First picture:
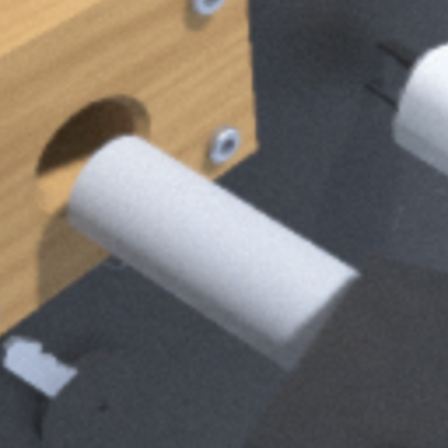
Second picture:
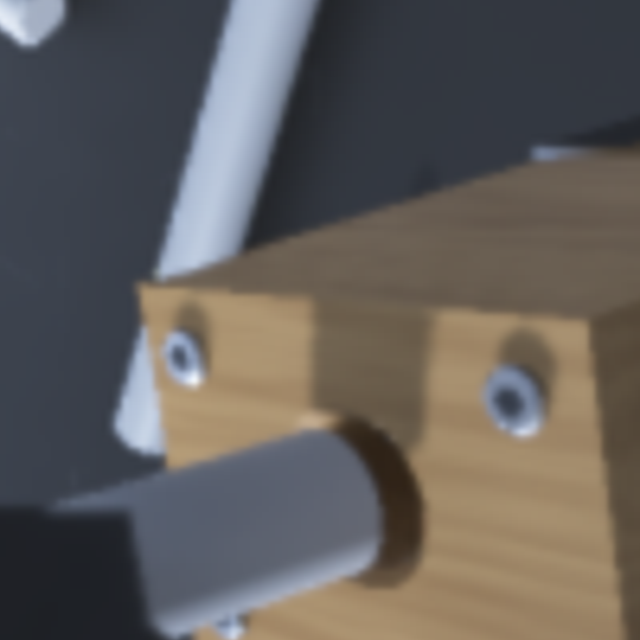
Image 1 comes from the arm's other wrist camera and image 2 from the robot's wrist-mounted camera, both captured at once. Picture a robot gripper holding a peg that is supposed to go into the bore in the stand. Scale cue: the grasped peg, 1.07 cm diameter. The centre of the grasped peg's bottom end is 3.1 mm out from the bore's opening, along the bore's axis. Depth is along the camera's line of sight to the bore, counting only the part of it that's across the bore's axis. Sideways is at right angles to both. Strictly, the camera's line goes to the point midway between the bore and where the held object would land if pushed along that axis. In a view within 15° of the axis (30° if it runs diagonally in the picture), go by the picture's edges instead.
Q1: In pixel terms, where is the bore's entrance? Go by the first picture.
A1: (94, 156)
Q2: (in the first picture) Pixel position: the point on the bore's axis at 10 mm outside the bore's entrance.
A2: (162, 208)
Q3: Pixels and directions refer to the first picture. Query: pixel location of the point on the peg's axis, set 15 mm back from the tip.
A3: (225, 258)
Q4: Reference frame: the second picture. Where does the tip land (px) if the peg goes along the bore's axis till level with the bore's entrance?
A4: (359, 487)
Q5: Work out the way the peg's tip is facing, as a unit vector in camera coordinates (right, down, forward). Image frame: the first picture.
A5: [-0.84, -0.45, 0.30]
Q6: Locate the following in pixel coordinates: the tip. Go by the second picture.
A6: (329, 500)
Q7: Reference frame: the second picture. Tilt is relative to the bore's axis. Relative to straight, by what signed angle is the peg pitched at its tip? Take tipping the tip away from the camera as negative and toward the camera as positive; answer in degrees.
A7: +4°
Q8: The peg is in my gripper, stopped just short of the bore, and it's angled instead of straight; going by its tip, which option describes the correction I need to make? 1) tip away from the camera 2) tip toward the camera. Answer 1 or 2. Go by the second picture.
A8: 1
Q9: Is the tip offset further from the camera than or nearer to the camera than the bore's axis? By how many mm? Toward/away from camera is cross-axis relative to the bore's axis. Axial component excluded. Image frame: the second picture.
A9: 1.2 mm nearer
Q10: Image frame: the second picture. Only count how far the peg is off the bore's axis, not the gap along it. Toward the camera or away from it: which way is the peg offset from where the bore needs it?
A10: Toward
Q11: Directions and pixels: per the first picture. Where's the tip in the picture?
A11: (109, 183)
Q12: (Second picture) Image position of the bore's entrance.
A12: (352, 498)
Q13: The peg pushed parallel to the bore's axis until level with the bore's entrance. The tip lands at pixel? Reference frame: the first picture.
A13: (89, 168)
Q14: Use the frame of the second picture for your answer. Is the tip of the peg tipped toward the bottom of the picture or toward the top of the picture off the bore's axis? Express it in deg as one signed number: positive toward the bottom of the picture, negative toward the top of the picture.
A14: +4
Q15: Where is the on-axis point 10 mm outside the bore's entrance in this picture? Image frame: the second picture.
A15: (254, 541)
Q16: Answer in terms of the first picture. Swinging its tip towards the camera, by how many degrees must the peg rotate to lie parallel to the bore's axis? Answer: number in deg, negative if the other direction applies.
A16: -4
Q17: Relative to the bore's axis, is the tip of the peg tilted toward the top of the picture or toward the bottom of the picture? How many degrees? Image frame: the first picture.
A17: 4° down
